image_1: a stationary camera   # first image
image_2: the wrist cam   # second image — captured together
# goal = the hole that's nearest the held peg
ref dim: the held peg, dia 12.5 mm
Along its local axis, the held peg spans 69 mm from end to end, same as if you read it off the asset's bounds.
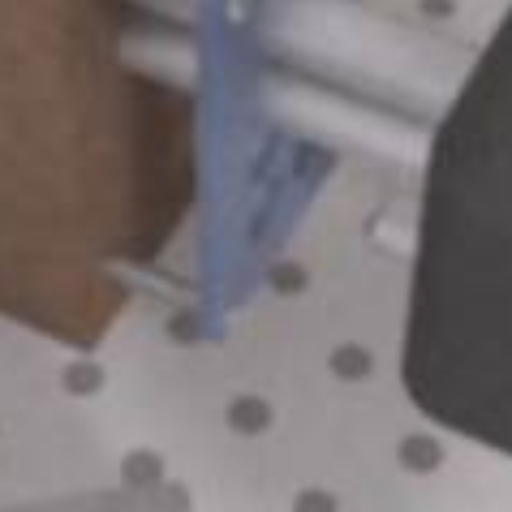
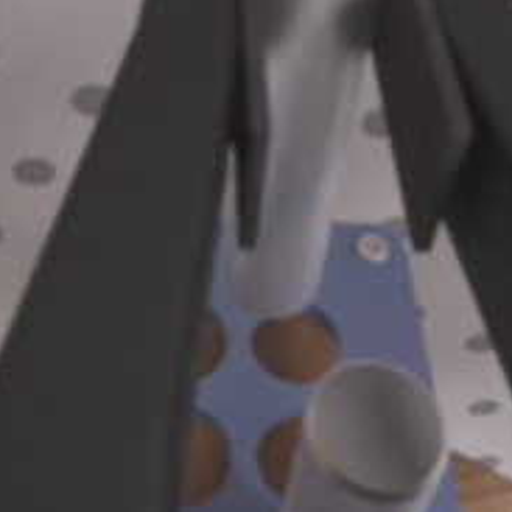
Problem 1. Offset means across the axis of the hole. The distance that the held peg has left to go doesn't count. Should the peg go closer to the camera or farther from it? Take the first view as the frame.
Closer
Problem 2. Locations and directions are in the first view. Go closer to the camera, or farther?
Closer.
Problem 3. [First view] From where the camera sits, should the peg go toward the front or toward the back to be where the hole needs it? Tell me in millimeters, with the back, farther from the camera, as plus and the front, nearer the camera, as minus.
-1.7 mm
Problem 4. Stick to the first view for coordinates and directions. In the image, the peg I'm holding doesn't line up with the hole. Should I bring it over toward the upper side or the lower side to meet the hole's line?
lower
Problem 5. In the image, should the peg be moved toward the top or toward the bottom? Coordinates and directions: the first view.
Bottom
